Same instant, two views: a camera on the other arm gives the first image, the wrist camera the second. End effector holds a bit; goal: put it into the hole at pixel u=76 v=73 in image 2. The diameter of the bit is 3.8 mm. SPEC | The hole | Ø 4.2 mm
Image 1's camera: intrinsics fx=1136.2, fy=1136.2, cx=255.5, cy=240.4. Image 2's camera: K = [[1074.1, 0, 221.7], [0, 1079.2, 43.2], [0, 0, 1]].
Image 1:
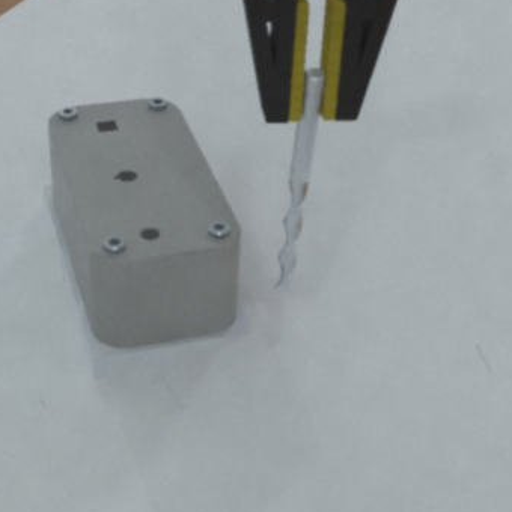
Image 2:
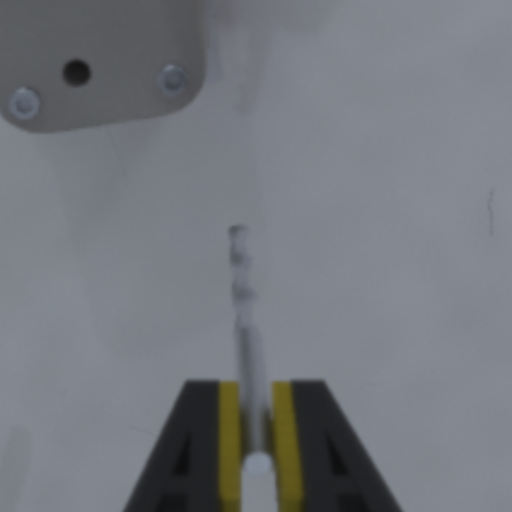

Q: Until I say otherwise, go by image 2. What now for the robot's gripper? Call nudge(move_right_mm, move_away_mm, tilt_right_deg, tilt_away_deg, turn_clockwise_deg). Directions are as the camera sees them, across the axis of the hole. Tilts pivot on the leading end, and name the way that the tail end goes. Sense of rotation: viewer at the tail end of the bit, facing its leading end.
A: nudge(-29.2, -18.8, -3, -7, 0)
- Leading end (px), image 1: (283, 288)
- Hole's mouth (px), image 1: (150, 233)
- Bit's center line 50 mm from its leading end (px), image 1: (313, 83)
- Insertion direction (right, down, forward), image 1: [-0.05, 0.81, 0.58]
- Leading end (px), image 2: (239, 229)
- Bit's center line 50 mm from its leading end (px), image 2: (257, 449)
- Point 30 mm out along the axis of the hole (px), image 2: (44, 127)
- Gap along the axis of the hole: 2 mm
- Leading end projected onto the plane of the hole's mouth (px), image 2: (239, 224)
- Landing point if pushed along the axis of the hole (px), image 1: (282, 296)

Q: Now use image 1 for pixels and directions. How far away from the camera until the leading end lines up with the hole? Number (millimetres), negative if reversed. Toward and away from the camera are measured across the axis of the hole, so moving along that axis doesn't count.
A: 21
